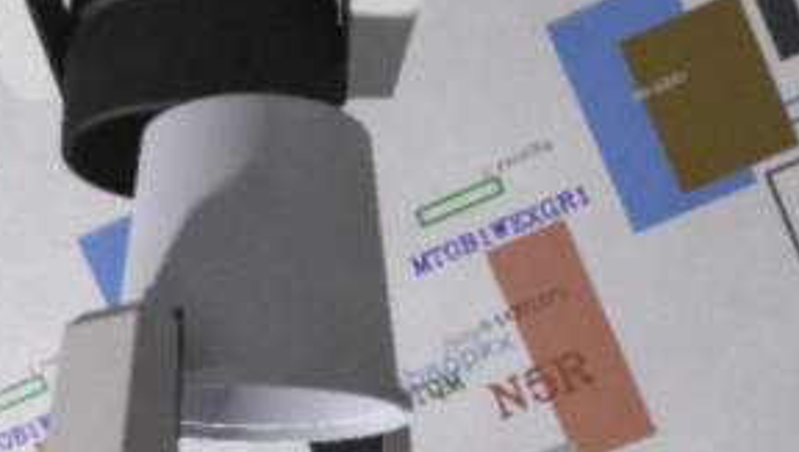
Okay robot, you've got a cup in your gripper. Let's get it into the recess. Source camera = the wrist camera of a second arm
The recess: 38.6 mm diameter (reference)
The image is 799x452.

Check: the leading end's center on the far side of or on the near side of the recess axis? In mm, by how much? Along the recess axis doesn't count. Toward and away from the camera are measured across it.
8 mm to the near side
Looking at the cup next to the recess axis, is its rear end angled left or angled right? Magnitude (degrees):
1 deg left
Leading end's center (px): (257, 144)
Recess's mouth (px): (202, 162)
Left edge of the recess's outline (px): (70, 160)
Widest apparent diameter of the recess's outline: 266 px
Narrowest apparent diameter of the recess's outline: 99 px
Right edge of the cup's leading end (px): (370, 147)
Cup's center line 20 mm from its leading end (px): (255, 282)
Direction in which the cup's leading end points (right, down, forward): [0.01, -0.94, 0.33]
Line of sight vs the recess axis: 68 deg
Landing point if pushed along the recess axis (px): (257, 141)
